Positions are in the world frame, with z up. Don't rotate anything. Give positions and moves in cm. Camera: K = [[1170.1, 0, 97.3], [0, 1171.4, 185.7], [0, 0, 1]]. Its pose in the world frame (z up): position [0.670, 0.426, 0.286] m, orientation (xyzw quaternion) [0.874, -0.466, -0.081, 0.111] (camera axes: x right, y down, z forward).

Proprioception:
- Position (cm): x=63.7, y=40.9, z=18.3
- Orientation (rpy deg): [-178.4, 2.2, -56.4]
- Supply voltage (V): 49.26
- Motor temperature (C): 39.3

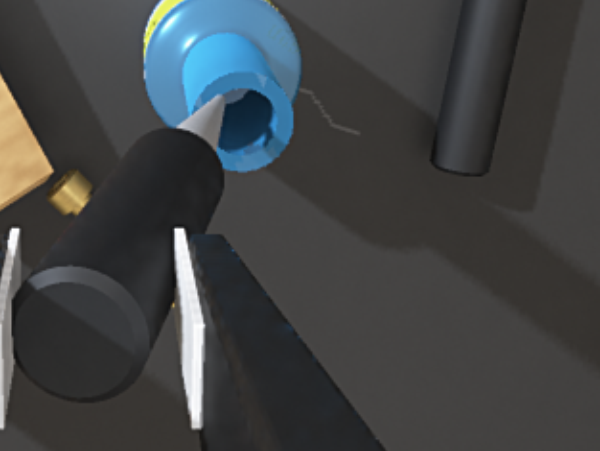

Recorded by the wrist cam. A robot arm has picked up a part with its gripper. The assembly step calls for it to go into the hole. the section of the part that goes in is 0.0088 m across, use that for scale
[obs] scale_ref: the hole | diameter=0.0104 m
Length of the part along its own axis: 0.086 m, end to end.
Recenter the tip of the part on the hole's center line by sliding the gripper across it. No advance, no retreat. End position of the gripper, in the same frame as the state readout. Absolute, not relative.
x=63.6, y=40.4, z=18.3
